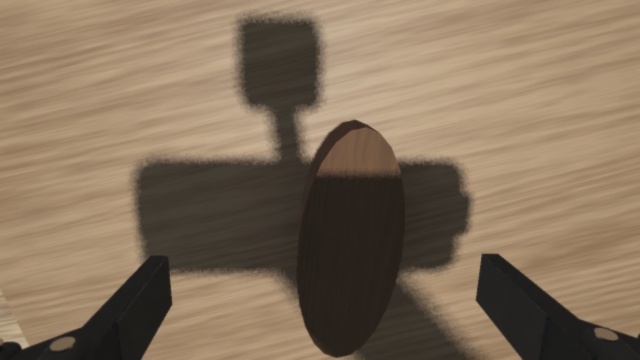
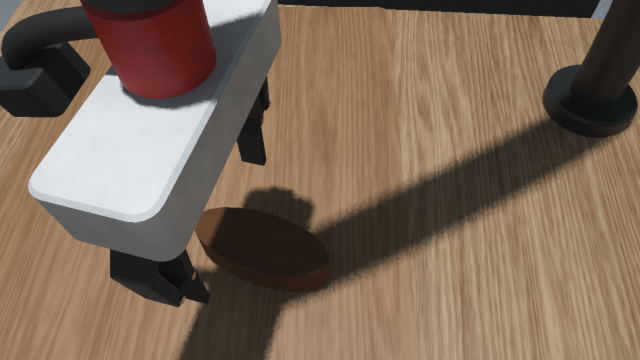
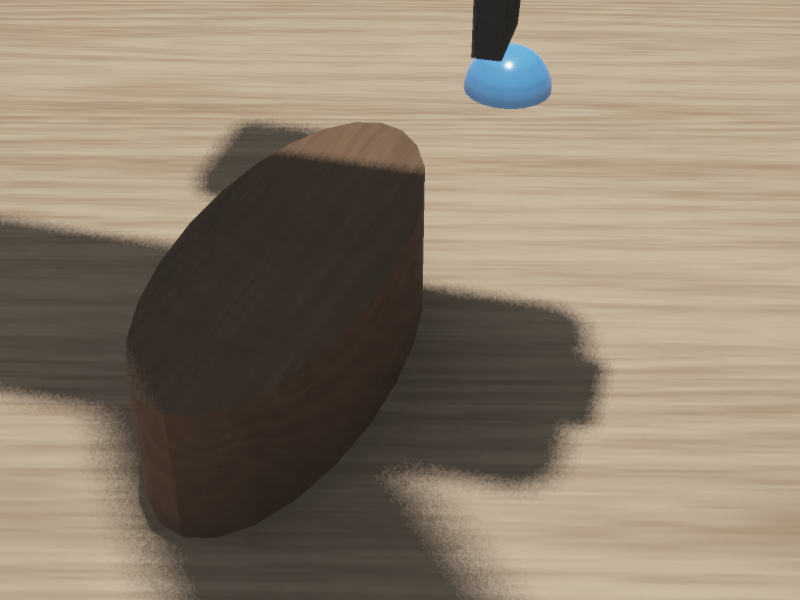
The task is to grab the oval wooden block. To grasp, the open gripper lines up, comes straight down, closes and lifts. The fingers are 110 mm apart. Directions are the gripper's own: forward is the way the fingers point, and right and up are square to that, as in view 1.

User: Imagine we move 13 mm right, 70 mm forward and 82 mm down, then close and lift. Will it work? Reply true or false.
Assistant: false

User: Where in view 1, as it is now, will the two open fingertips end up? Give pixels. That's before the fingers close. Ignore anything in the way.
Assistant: (244, 348) and (431, 344)

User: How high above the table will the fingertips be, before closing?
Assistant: 16 mm
